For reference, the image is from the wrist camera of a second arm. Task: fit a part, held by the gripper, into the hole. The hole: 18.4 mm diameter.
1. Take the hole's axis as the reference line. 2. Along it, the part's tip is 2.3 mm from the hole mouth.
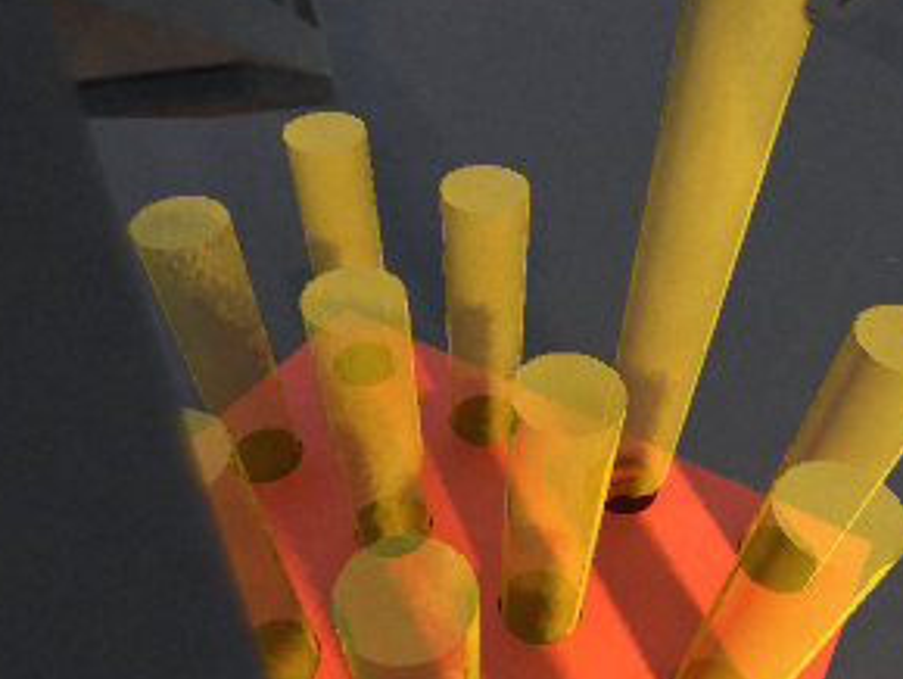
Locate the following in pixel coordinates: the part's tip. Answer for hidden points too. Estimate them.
[630, 470]
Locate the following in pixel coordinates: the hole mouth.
[620, 484]
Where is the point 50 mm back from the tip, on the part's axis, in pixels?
[671, 308]
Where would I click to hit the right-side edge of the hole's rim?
[657, 493]
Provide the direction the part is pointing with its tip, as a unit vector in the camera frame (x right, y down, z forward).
[-0.01, 0.60, 0.80]
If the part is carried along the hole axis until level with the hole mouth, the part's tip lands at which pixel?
[628, 476]
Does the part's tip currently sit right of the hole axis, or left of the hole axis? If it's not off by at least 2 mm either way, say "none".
none
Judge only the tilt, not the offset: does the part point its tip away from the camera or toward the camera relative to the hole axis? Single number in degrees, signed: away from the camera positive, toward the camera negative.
0
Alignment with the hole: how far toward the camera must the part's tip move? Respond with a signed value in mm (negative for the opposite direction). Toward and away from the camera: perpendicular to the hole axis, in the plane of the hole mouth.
3.1
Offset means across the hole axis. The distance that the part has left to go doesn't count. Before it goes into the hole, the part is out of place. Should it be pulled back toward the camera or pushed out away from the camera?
Pulled back
